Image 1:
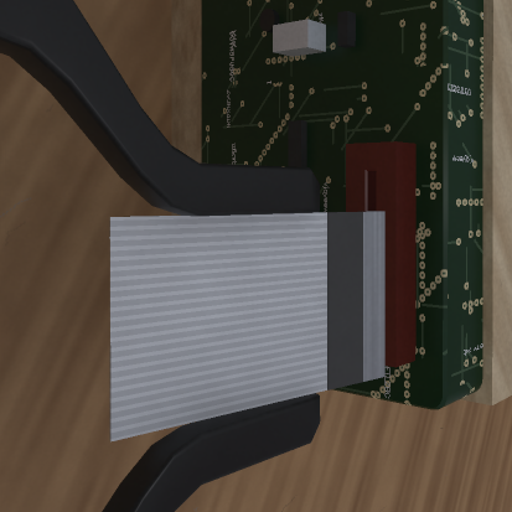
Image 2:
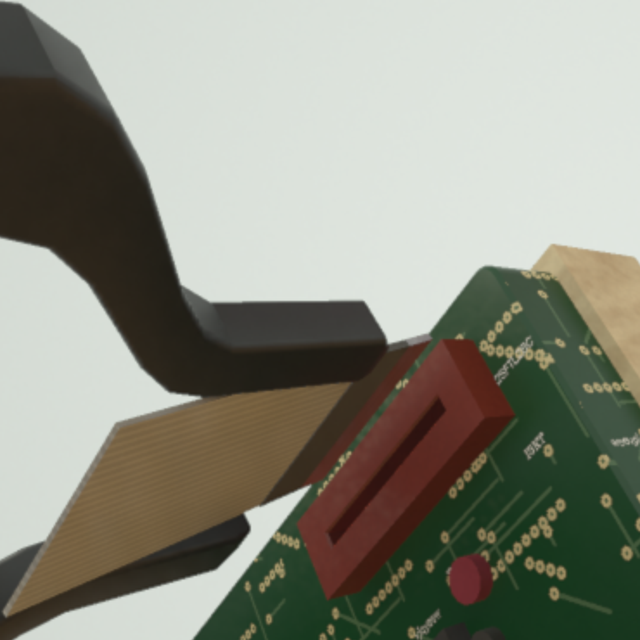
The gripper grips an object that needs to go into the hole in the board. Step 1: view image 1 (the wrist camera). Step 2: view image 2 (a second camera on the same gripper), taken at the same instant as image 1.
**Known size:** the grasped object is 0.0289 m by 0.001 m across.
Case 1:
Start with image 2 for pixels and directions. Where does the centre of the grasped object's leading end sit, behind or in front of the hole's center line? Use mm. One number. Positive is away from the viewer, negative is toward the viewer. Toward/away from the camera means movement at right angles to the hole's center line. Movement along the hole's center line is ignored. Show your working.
Image 2: leading end at (372, 409), hole at (381, 475)
Image 1: leading end at (383, 293), hole at (370, 253)
Let g be the gap along the axis, d the offset away from image 2's camera, and s the offset downward in image 2
s ≈ -8.5 mm
In image 2 it looks 0.5 mm out along the axis: 0.82 g + 0.58 d + 0.03 s = 0.5
In image 1 it looks -1.6 mm out along the axis: 0.72 g - 0.45 d + 0.52 s = -1.6
Solving: g = 2.5 mm, d = -2.2 mm
Final answer: -2.2
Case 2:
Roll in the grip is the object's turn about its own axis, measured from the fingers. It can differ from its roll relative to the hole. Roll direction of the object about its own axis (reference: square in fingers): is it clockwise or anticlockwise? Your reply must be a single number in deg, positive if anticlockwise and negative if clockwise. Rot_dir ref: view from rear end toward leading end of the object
0
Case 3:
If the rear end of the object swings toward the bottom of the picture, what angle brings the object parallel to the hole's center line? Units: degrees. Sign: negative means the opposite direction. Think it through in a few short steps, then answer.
Leading end at (372, 409)
30 mm back along its center line: (144, 494)
If it were straight, that would be at (108, 425)
The difference has a component of 72.4 px toward the bottom of the picture
At about 10.33 px/mm, that's 72.4 / 10.33 = 7.0 mm
Its rear end leans asin(7.0 / 30) = 13° that way, so its leading end points toward the top of the picture
Final answer: -13
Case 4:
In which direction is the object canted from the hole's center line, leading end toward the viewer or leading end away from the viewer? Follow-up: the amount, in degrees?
9° away
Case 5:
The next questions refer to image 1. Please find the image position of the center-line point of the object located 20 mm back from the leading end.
(260, 309)
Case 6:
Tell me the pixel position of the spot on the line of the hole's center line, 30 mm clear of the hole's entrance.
(204, 271)
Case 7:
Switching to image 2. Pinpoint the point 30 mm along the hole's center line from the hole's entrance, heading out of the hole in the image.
(127, 509)
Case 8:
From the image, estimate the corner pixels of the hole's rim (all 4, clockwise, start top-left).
(437, 396), (444, 410), (331, 547), (325, 533)
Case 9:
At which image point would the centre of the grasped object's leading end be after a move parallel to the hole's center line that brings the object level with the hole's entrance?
(389, 408)
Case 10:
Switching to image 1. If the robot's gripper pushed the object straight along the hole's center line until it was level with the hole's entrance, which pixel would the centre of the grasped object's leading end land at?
(394, 291)
